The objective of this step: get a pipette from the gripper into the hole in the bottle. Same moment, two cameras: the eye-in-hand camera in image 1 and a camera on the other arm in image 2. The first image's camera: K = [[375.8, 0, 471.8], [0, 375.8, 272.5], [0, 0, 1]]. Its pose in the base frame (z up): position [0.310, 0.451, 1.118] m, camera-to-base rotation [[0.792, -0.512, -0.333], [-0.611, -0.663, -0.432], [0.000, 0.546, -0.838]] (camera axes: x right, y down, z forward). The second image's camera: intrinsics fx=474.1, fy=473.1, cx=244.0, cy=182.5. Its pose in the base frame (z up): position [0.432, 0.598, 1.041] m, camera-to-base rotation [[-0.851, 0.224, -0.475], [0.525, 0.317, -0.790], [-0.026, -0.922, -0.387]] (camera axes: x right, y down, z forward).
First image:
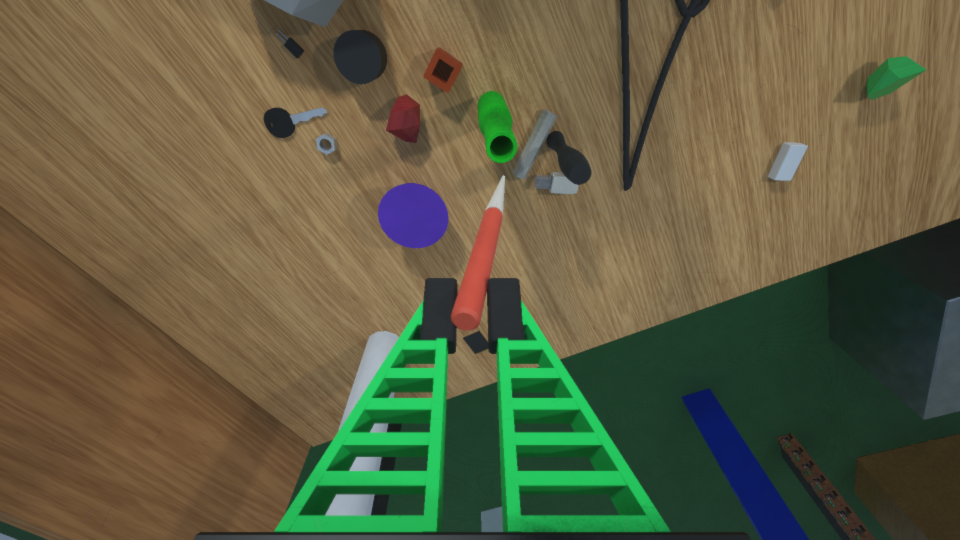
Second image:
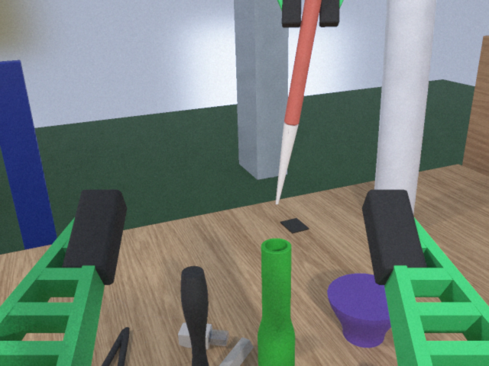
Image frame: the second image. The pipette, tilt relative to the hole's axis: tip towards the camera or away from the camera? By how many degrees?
0 degrees

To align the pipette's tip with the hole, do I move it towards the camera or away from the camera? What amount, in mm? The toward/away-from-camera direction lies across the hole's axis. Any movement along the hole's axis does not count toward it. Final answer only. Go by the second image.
towards, 10 mm

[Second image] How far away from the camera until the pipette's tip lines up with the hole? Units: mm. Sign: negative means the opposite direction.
-10

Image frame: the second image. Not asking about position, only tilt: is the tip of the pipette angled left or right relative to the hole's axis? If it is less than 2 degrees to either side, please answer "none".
left

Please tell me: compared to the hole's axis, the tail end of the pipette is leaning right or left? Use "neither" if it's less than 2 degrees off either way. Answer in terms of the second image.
right
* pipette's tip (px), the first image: (503, 177)
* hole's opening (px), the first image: (501, 147)
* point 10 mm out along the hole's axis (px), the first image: (502, 152)
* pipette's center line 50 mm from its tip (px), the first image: (493, 214)
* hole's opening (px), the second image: (276, 245)
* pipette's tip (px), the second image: (276, 203)
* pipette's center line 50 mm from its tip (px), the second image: (291, 124)
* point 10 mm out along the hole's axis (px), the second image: (276, 230)
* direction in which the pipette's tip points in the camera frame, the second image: [-0.13, 0.91, 0.40]
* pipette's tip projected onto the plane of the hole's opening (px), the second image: (276, 237)
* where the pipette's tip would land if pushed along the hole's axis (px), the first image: (500, 164)

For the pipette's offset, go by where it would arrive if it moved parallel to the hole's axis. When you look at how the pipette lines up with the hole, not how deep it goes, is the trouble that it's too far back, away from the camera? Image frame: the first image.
Yes
